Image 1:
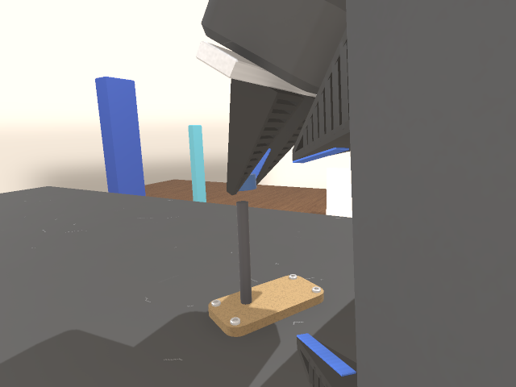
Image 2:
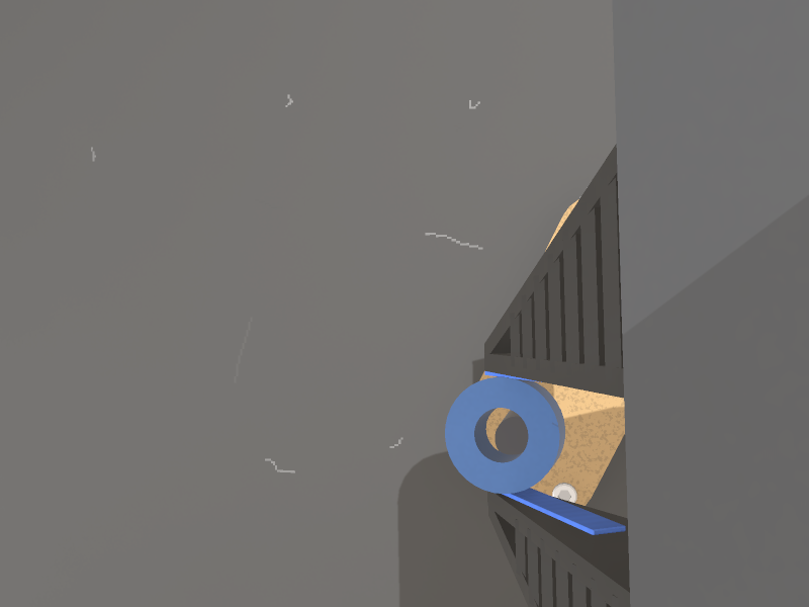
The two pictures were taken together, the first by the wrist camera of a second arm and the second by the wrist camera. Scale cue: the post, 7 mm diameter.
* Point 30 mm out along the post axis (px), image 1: (240, 149)
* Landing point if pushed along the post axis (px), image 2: (514, 423)
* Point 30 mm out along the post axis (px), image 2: (499, 476)
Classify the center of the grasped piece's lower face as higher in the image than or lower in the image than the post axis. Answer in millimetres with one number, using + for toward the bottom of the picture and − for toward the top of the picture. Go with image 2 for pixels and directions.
-2
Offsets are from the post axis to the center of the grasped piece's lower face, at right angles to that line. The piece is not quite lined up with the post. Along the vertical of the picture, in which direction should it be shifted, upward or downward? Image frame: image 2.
Downward
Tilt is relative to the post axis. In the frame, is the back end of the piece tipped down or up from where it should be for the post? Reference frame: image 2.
up
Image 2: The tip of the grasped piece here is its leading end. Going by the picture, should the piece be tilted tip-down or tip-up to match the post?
tip-up
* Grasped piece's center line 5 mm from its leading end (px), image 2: (505, 432)
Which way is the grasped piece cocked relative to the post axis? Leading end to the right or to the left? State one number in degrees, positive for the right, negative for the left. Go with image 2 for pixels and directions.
5
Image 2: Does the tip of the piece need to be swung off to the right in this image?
No.
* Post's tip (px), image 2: (517, 439)
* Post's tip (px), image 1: (242, 202)
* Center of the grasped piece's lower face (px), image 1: (243, 189)
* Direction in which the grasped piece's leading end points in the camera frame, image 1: [0.09, 0.99, 0.11]
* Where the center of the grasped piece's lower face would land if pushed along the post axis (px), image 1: (243, 201)
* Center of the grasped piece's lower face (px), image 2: (511, 429)
